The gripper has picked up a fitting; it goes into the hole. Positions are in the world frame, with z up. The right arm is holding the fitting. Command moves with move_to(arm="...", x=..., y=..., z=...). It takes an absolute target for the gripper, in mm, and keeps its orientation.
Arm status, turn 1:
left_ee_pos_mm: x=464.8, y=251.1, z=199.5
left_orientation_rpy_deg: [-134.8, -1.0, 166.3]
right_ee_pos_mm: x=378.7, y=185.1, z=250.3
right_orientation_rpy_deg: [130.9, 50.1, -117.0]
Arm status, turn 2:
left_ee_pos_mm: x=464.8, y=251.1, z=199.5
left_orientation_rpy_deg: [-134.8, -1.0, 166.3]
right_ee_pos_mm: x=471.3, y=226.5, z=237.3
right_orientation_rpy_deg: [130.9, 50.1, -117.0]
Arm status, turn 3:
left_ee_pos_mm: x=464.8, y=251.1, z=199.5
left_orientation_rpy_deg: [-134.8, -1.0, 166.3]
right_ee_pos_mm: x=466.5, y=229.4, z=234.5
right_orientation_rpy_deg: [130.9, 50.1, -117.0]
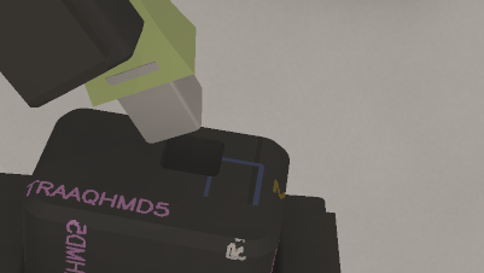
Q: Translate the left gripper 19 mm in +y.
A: move_to(arm="left", x=464.8, y=270.1, z=199.5)

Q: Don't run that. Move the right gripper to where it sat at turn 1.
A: move_to(arm="right", x=378.7, y=185.1, z=250.3)

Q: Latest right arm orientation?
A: [130.9, 50.1, -117.0]
